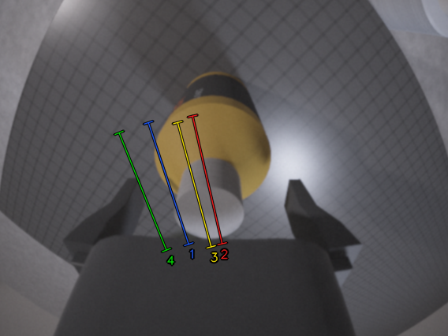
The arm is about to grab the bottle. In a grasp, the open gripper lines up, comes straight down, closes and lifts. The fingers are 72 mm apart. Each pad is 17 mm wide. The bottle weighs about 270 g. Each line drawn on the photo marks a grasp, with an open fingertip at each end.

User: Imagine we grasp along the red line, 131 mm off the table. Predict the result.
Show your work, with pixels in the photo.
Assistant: Open fingertips: (192, 116) and (222, 243)
Way in: clear.
The fingers overlap it by 15 mm from their tips.
Width at the pads: 27 mm
Once gripped, the pads press on it head-on.
Weight: about 270 g
Center of mass: (214, 130), 0 mm horizontally from the middle of where it's gripped
The pads can hold that.
Answer: It's held firmly, and lifts cleanly.
